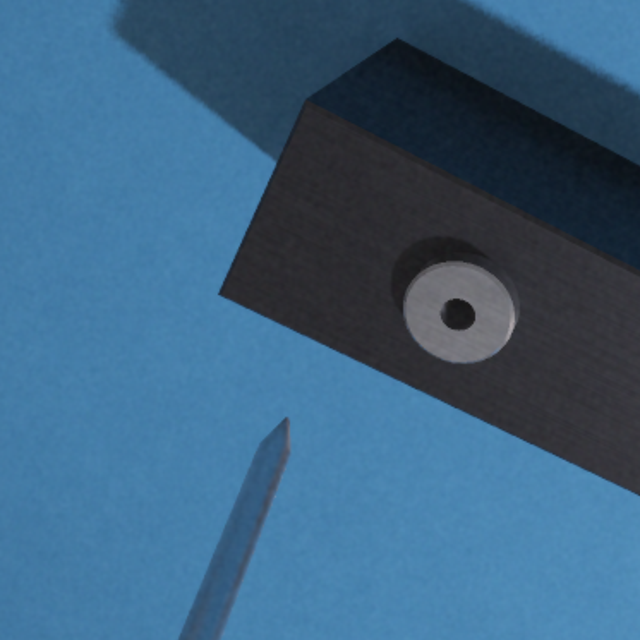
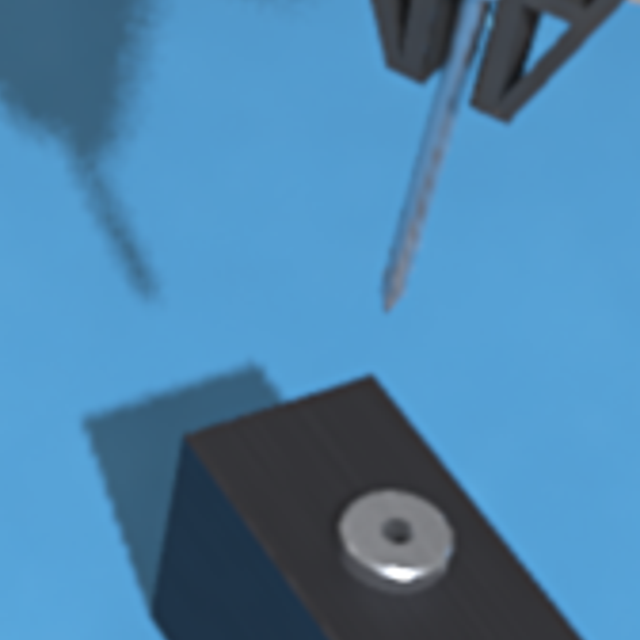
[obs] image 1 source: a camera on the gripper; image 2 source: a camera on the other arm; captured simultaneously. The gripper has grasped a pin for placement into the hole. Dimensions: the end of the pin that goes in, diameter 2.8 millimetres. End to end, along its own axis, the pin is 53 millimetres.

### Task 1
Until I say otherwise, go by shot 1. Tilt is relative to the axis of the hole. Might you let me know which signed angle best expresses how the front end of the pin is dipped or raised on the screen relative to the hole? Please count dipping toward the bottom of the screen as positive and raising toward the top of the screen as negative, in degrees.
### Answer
-11°

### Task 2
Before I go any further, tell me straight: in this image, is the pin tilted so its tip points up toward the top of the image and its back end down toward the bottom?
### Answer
Yes

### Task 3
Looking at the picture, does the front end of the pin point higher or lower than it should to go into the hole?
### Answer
higher

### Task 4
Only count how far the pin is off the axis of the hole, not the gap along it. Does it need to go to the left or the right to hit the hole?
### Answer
right

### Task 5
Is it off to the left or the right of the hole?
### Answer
left

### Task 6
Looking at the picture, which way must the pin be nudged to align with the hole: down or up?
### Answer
Down

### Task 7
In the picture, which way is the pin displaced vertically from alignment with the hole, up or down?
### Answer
Up

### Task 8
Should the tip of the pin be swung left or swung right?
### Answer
It should be swung right.
